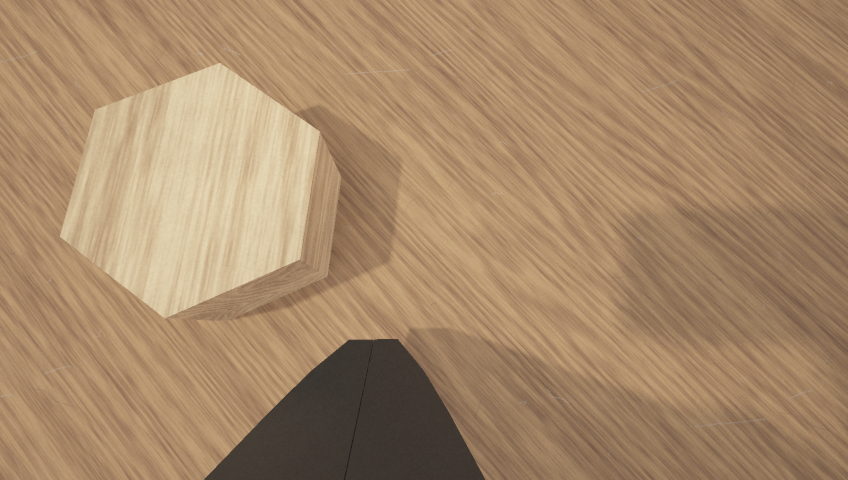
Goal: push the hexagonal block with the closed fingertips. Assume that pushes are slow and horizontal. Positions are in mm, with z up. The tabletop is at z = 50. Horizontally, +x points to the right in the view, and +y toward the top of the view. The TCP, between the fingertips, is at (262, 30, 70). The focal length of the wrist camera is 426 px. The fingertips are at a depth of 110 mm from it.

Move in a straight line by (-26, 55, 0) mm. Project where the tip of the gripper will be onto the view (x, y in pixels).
(286, 157)

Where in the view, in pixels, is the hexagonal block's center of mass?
(223, 201)

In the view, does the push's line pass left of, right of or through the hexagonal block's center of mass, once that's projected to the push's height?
Right of it

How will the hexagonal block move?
It slides, and turns counterclockwise by about 35° (seen from above).
